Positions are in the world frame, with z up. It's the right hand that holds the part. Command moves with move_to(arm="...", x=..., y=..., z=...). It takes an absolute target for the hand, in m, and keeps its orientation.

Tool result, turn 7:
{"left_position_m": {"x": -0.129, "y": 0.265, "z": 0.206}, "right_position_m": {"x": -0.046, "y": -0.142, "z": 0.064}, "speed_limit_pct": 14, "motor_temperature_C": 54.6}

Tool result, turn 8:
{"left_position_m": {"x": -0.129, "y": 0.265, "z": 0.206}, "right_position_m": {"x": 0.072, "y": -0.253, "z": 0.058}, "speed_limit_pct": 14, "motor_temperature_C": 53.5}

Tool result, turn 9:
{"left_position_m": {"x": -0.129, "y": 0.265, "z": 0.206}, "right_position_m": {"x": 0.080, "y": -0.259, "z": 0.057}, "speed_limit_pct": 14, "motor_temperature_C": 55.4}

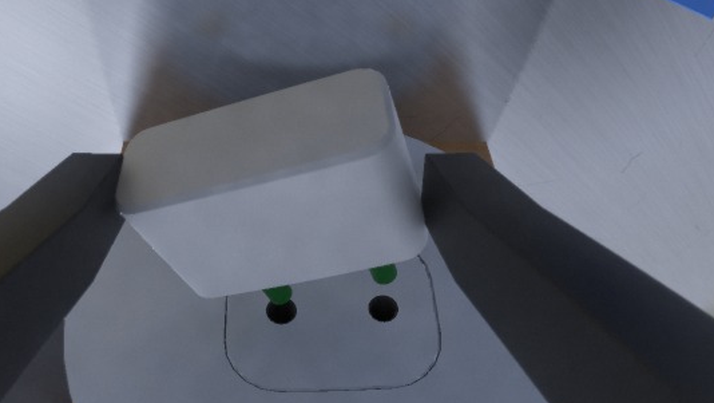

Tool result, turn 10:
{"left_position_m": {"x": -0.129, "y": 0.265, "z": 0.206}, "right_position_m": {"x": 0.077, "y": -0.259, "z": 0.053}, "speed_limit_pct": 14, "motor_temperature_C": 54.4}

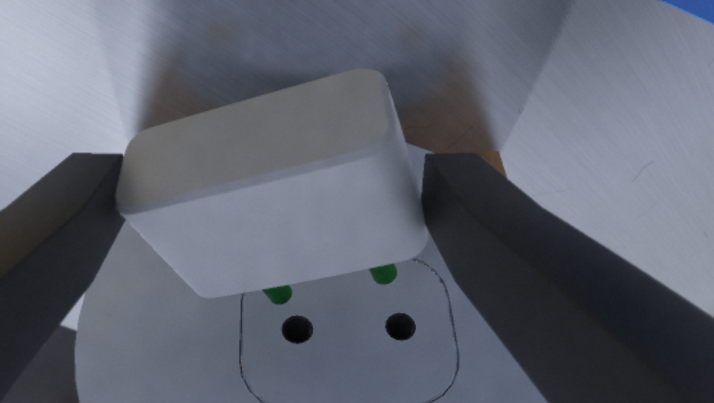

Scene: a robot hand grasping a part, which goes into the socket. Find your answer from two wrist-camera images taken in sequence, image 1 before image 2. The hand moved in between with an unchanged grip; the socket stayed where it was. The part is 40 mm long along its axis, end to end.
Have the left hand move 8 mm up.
move_to(arm="left", x=-0.129, y=0.265, z=0.214)
